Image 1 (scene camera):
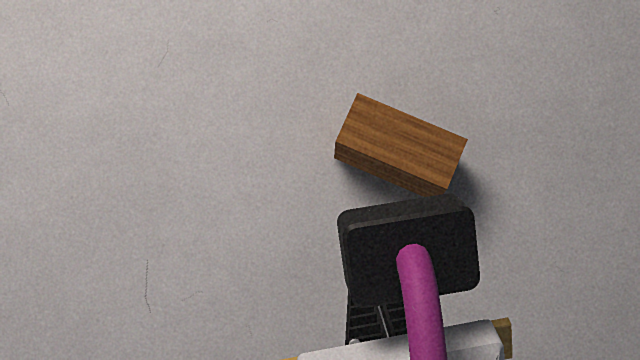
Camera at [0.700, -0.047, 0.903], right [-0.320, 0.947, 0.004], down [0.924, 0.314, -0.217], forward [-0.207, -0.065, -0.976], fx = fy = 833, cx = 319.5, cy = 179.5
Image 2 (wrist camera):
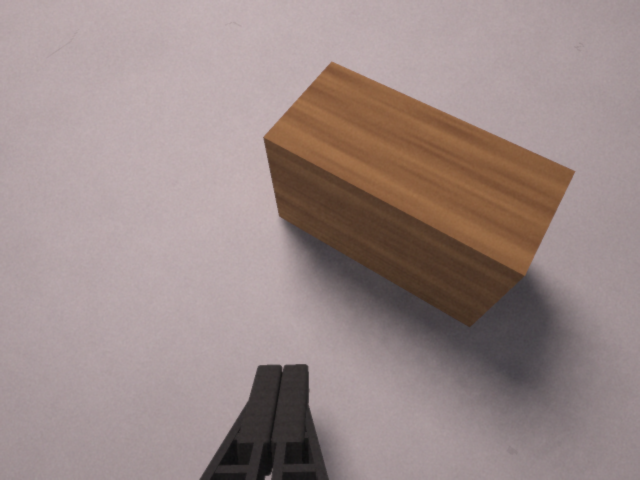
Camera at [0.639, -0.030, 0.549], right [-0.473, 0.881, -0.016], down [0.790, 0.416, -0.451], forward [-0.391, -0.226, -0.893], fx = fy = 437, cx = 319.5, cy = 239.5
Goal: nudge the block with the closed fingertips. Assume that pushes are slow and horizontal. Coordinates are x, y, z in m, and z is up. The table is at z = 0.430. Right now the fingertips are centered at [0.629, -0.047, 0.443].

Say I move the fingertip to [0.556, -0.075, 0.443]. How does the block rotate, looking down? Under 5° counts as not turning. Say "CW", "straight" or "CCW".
CW
